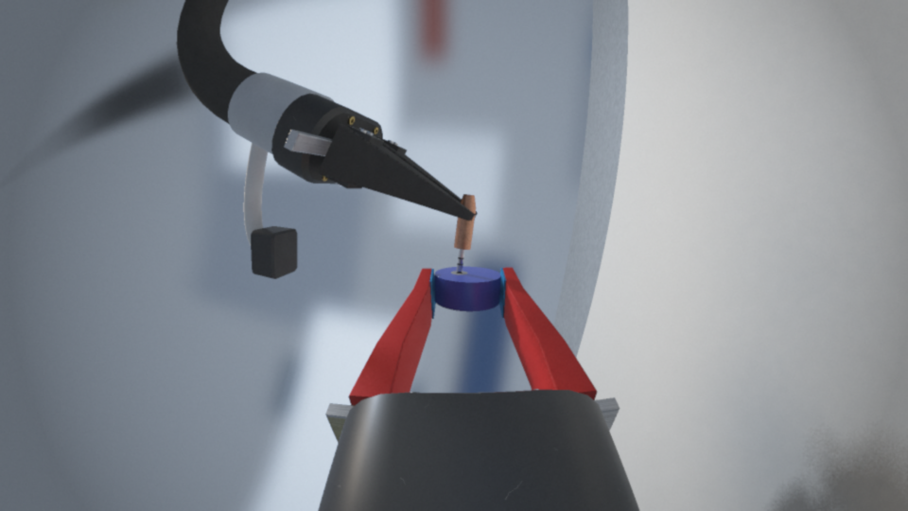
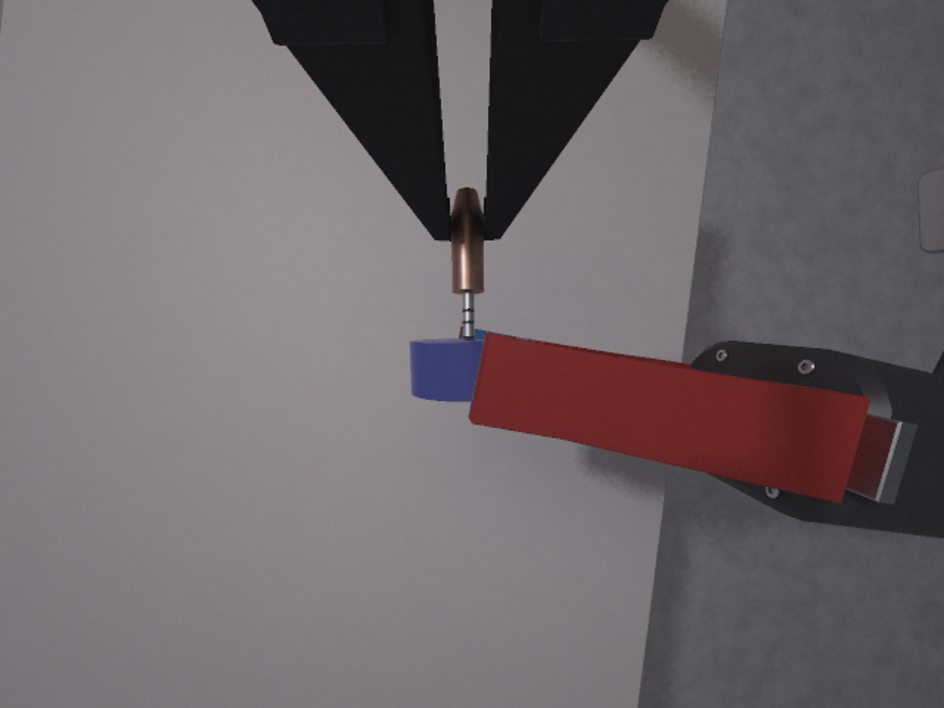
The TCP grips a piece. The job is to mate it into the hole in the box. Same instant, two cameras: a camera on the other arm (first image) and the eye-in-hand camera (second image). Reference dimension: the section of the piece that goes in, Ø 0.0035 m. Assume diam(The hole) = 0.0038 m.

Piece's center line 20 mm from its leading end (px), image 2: [467, 271]
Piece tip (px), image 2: [468, 338]
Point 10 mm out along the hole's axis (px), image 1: [459, 255]
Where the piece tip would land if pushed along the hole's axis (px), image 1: [459, 272]
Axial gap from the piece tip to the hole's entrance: 1 mm
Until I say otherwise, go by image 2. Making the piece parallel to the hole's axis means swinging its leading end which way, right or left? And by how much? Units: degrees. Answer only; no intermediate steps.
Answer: 0.3° right
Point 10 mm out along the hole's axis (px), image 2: [468, 307]
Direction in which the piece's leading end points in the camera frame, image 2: [0.01, 1.00, -0.02]
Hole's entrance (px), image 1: [459, 272]
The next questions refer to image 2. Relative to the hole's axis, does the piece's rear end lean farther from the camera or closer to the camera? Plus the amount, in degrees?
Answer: 5.8° farther
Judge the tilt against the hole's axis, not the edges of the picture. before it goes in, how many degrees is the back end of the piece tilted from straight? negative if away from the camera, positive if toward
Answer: -5.8°
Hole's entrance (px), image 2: [468, 340]
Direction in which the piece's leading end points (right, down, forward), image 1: [-0.13, 0.97, 0.21]
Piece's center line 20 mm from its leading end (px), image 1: [463, 237]
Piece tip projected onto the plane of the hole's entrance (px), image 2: [468, 340]
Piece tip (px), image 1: [459, 271]
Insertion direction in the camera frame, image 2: [0.02, 1.00, 0.09]
